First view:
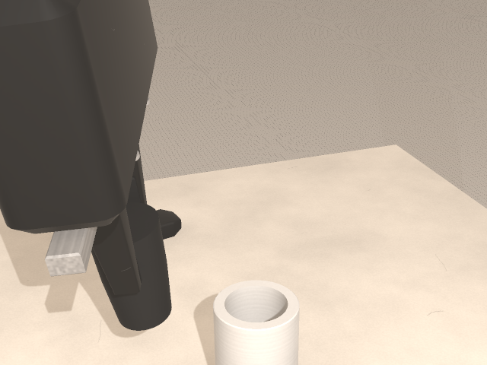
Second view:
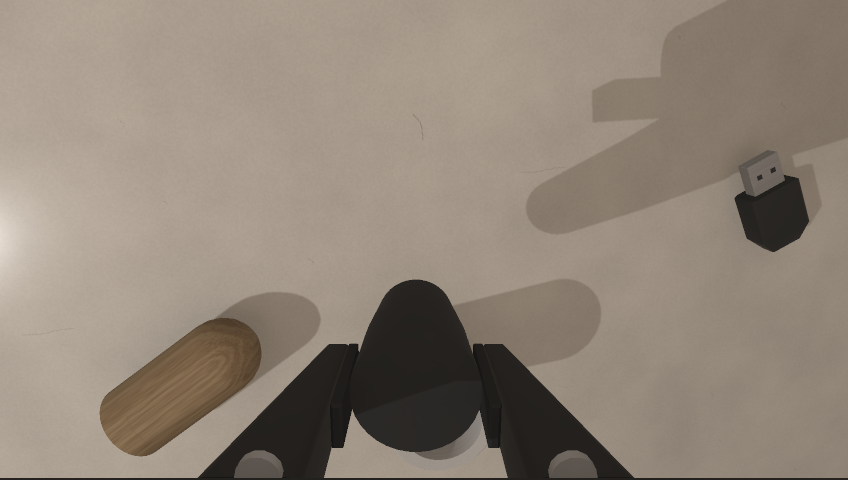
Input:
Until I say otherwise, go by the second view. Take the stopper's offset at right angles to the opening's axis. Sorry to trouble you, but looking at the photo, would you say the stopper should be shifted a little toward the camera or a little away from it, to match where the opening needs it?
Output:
away

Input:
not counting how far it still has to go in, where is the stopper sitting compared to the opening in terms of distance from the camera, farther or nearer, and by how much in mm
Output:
nearer, 40.9 mm

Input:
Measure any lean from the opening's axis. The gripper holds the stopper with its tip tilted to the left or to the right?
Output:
The tip is tilted to the right.

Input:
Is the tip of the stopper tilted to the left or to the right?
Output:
The tip is tilted to the right.

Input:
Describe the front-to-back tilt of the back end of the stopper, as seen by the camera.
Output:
Leaning toward the camera

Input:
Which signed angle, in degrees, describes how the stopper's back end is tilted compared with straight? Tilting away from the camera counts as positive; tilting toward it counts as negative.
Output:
-8.0°
